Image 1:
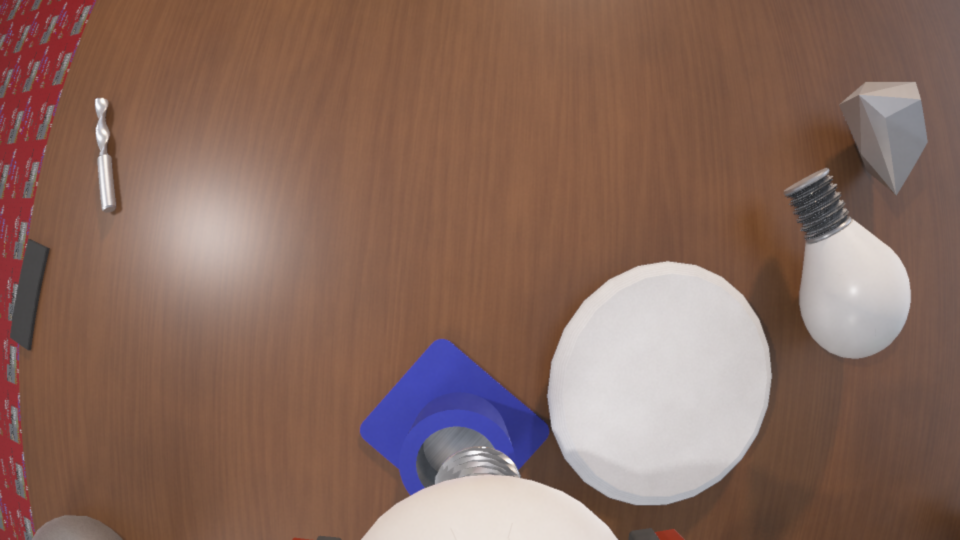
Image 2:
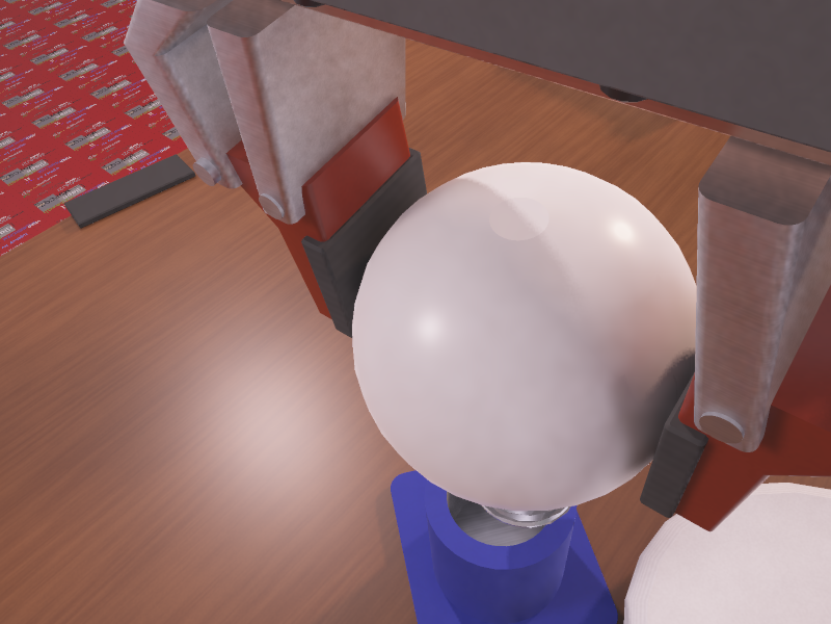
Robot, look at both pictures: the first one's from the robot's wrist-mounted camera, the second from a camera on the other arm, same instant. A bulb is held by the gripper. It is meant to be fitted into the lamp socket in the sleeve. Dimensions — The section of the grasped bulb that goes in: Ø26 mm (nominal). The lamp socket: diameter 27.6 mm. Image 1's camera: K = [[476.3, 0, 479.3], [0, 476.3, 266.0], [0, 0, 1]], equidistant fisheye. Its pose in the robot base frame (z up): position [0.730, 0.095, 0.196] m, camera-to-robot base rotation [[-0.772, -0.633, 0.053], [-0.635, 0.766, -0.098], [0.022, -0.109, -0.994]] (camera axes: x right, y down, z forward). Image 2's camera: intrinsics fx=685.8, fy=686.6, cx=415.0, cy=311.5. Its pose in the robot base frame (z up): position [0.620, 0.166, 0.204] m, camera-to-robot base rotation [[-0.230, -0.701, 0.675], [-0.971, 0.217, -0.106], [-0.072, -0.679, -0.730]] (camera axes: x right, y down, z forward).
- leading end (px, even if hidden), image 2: [524, 476]
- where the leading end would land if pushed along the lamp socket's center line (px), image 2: [521, 509]
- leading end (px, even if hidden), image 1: [478, 482]
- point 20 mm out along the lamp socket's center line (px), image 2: [501, 453]
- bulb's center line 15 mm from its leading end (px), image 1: [479, 506]
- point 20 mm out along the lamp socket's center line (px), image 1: [455, 485]
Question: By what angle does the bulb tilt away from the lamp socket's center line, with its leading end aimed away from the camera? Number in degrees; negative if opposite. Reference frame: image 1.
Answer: -7.2
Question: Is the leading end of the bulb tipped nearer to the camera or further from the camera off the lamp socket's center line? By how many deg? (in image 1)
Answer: 7.2° nearer
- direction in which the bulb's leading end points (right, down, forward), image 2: [0.13, 0.59, 0.80]
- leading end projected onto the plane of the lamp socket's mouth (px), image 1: [477, 466]
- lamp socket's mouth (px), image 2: [499, 494]
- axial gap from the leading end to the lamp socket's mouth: 16.5 mm
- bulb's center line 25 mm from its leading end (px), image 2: [523, 428]
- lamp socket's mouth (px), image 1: [457, 465]
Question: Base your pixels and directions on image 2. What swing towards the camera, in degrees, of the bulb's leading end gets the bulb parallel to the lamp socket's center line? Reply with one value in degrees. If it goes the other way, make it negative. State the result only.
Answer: 6.8
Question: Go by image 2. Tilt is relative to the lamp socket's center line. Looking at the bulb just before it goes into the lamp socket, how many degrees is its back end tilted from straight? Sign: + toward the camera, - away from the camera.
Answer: +6.8°
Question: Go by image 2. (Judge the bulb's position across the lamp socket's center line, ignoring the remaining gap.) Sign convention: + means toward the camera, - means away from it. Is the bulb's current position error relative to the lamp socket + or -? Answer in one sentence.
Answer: The error is +.
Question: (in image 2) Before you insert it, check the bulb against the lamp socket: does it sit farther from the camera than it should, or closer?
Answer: Closer
